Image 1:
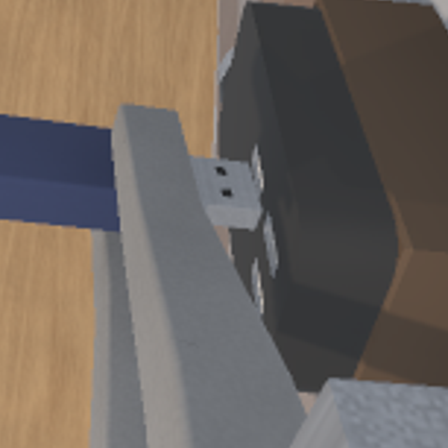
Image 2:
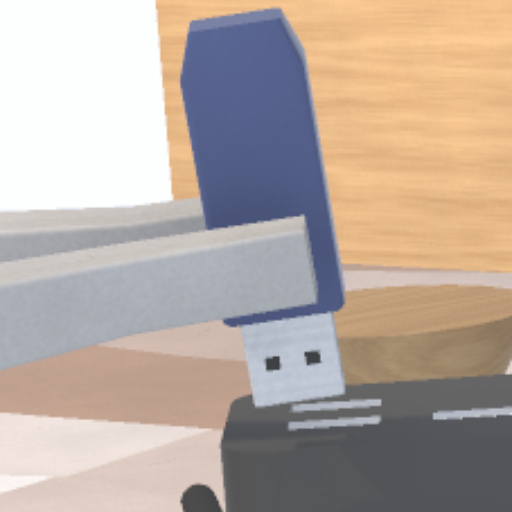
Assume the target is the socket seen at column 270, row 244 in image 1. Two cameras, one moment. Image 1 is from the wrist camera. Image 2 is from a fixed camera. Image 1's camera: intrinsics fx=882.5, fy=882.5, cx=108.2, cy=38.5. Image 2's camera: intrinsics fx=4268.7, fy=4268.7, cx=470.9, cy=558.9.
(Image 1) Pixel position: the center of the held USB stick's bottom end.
(252, 195)
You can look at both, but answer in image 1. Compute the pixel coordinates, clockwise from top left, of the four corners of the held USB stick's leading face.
(249, 162), (263, 211), (255, 230), (241, 181)
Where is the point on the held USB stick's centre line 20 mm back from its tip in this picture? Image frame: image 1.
(138, 181)
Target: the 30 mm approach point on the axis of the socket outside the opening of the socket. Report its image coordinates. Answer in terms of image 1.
(107, 229)
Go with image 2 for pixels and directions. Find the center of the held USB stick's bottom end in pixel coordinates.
(300, 396)
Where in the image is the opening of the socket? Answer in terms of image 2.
(333, 422)
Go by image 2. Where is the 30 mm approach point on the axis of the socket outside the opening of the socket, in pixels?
(316, 203)
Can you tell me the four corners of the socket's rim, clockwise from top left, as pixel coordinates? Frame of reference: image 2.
(288, 422), (380, 416), (379, 423), (286, 429)
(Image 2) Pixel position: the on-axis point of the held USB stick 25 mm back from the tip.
(268, 214)
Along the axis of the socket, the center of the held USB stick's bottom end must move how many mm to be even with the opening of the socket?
6.7 mm
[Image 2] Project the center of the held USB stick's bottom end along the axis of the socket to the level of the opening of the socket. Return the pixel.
(304, 446)
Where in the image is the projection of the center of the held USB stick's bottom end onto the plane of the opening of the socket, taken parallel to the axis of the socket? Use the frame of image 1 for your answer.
(290, 199)
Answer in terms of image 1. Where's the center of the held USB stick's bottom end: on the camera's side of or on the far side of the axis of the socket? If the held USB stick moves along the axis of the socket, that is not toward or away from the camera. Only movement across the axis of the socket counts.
camera's side
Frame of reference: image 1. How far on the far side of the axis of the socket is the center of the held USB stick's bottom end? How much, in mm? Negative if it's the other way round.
-12.5
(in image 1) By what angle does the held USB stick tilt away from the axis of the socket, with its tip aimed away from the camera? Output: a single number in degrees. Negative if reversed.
8
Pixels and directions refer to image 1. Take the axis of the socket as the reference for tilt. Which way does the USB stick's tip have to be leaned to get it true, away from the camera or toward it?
Toward
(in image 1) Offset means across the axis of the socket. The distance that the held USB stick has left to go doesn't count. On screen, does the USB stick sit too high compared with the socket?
Yes
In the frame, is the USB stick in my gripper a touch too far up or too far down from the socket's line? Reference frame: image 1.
up
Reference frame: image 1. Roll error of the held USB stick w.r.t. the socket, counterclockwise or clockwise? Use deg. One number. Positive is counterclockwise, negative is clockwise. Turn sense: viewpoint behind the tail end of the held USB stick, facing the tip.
0
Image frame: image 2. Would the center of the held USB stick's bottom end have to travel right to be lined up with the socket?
yes
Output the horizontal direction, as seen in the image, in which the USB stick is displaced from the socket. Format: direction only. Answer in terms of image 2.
left
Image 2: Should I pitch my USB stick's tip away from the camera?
No.
